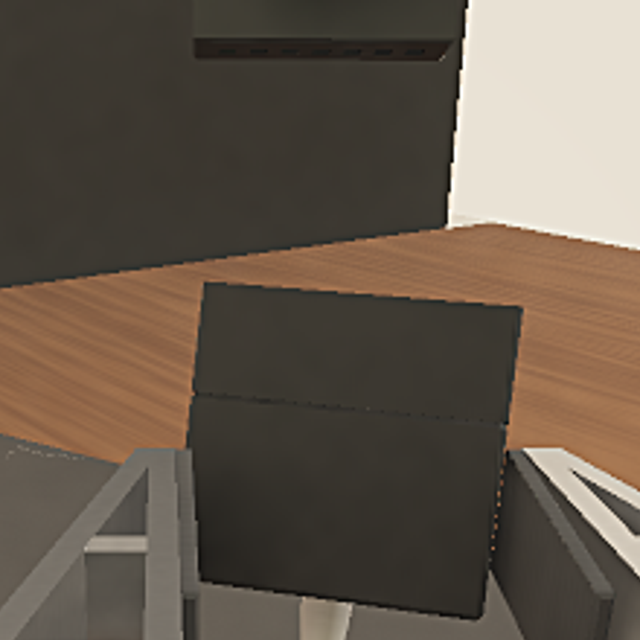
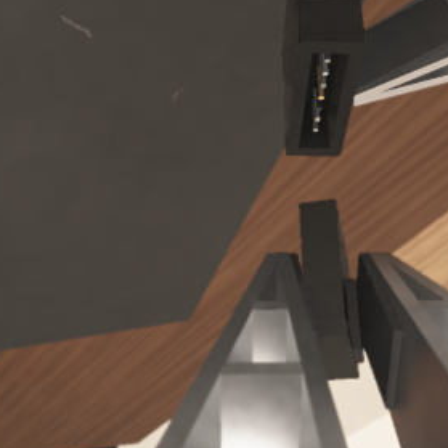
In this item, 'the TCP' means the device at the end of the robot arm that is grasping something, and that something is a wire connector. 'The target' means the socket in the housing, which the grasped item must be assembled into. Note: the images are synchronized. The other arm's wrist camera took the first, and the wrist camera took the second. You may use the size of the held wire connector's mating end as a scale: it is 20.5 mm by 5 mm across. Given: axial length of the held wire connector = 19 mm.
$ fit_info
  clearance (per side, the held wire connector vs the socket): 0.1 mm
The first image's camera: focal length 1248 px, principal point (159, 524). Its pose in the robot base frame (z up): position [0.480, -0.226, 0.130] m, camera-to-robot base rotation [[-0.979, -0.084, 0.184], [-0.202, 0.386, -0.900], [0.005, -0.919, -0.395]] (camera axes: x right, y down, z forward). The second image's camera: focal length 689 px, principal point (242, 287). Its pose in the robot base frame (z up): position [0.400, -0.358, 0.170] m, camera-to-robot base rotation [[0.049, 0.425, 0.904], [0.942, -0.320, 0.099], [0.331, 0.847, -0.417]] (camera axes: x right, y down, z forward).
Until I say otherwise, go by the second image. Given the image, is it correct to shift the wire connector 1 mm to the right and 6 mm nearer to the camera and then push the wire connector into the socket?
No. Tilt the wire connector's tail end 6° nearer to the camera, pivoting on its leading end. Twist it 14° clockwise, as seen from its tail end. Then make that move, and push it straight in.
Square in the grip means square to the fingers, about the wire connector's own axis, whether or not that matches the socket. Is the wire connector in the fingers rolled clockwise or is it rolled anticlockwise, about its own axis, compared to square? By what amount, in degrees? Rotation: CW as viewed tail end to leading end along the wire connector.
14° anticlockwise
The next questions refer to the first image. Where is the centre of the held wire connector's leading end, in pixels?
(320, 52)
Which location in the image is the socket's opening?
(363, 300)
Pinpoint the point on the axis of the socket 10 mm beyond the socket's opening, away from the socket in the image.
(378, 175)
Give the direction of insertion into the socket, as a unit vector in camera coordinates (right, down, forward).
[-0.11, 0.99, 0.08]
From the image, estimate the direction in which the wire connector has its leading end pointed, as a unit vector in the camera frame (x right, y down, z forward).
[-0.01, 1.00, 0.08]
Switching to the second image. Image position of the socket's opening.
(321, 105)
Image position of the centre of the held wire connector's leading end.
(325, 232)
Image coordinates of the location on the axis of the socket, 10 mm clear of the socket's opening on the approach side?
(325, 157)
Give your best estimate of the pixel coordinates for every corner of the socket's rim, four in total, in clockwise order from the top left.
(312, 53), (349, 53), (329, 148), (298, 148)
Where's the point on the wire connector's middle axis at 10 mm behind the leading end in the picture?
(329, 296)
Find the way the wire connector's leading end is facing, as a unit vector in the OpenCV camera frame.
[-0.02, -0.93, 0.37]
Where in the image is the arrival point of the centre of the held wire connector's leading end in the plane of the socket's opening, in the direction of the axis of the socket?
(319, 130)
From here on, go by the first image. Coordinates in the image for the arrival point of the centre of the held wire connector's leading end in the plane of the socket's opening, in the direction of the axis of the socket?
(292, 294)
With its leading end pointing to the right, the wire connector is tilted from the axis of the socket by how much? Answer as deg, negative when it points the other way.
6
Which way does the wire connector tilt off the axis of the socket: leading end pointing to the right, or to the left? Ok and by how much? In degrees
6° right
